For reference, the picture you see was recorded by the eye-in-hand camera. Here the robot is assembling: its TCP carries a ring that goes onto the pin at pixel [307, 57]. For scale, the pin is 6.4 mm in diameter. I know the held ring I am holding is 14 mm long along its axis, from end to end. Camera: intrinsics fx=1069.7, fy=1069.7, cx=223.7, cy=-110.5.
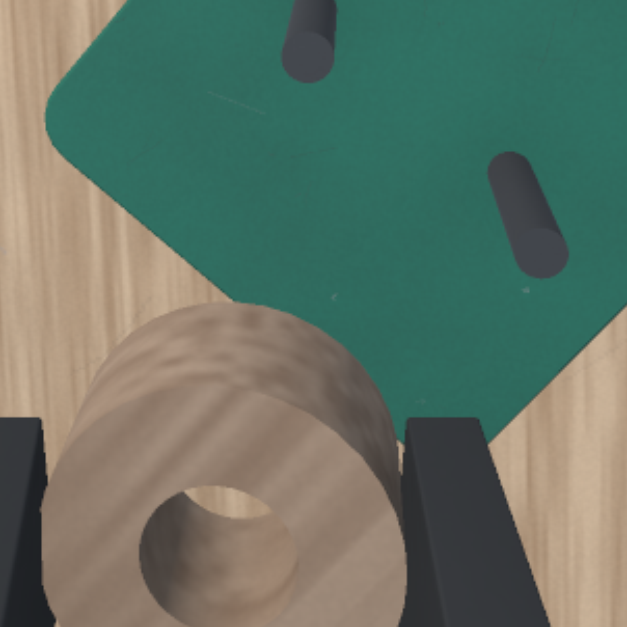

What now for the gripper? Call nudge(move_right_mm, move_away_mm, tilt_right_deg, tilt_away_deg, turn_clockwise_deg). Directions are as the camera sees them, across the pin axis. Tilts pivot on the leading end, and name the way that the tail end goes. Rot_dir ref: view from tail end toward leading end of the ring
nudge(0.8, -29.8, 0, 0, 0)

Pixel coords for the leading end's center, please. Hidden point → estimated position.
(236,453)

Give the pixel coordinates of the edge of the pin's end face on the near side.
(311,32)

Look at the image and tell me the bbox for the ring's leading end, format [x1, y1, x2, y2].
[78, 301, 399, 601]

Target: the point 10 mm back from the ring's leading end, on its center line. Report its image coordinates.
(223,528)

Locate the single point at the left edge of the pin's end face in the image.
(281,52)

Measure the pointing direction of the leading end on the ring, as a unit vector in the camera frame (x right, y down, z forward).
[0.12, -0.11, 0.99]

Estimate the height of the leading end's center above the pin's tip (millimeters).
33

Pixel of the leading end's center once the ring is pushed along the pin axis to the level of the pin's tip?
(264,285)
